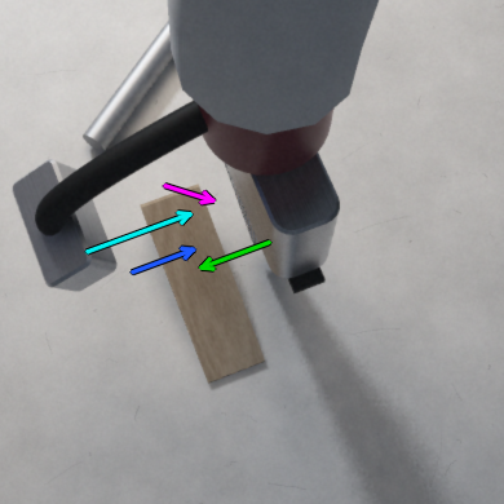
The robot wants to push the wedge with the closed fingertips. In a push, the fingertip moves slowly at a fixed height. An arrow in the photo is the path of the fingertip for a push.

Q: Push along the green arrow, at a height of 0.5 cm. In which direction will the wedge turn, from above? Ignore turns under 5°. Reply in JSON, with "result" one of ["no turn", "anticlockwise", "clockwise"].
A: {"result": "no turn"}
